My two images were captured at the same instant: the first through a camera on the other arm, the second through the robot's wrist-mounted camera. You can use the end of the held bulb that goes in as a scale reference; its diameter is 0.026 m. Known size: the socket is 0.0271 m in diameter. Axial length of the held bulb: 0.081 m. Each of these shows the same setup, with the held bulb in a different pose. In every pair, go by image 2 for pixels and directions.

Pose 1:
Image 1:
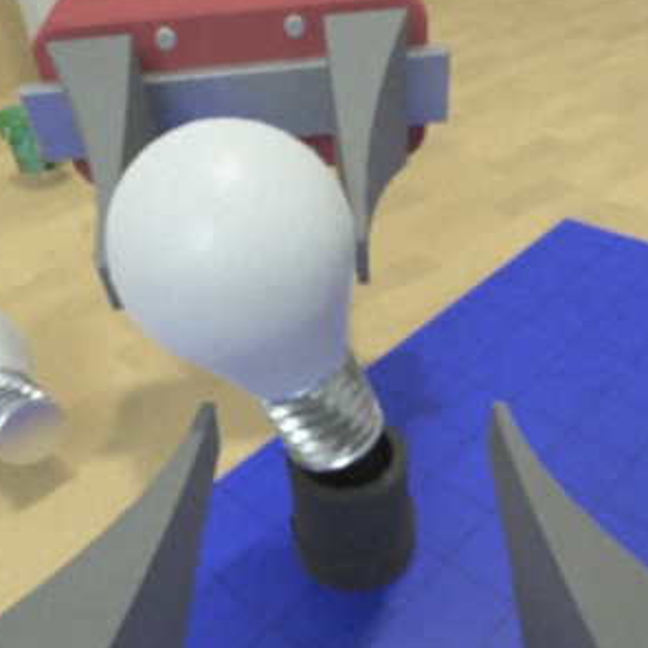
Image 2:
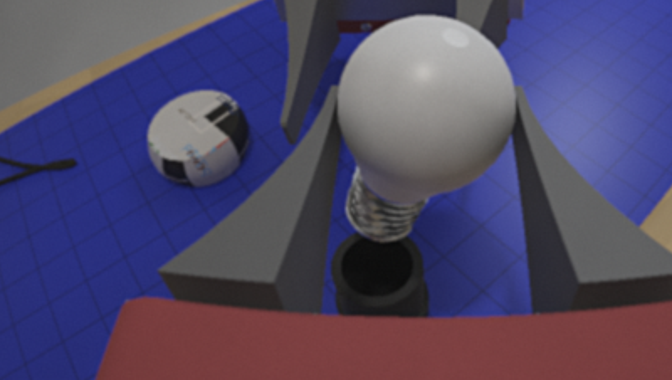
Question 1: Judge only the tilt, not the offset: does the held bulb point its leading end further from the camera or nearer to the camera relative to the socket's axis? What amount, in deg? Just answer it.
4 degrees further
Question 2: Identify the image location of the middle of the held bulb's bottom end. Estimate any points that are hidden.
[379, 212]
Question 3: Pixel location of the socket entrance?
[376, 265]
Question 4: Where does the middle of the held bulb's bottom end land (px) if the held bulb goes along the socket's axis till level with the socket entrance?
[383, 240]
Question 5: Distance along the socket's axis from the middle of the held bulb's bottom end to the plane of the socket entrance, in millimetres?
19 mm

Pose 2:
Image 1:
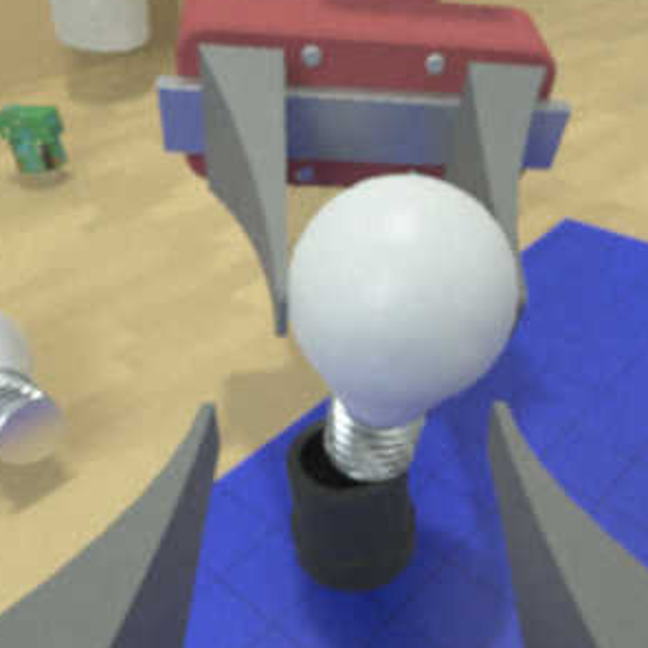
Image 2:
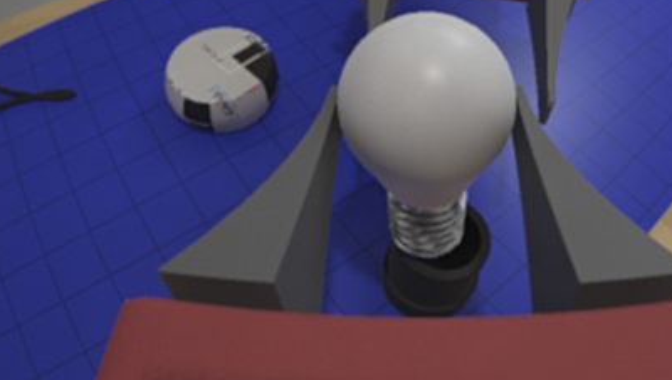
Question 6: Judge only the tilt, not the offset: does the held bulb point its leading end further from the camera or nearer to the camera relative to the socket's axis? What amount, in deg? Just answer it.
7 degrees nearer
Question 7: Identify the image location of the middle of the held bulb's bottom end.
[426, 229]
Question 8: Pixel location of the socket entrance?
[444, 236]
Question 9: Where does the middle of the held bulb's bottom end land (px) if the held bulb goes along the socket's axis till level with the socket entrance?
[425, 233]
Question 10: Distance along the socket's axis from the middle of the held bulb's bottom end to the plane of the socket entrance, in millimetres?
3 mm

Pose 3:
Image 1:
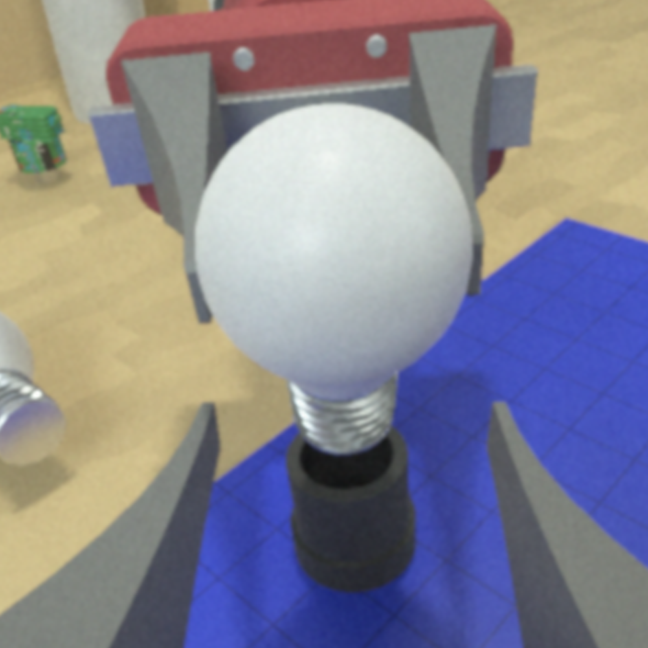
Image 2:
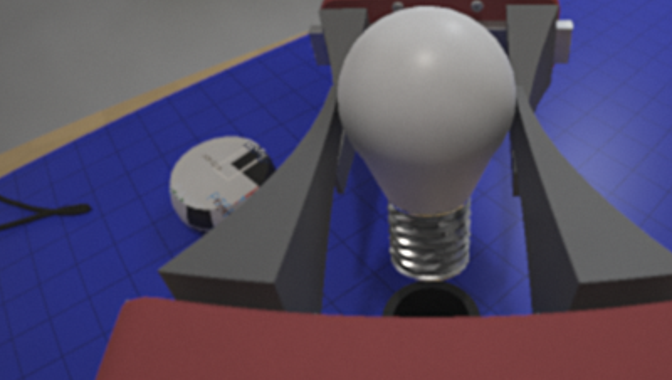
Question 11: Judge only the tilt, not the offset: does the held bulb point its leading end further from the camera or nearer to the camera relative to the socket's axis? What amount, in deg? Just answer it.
17 degrees nearer
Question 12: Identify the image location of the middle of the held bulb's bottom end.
[429, 258]
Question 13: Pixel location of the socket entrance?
[431, 319]
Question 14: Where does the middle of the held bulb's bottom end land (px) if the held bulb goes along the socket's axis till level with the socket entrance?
[429, 297]
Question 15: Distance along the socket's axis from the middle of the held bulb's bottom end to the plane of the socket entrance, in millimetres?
25 mm
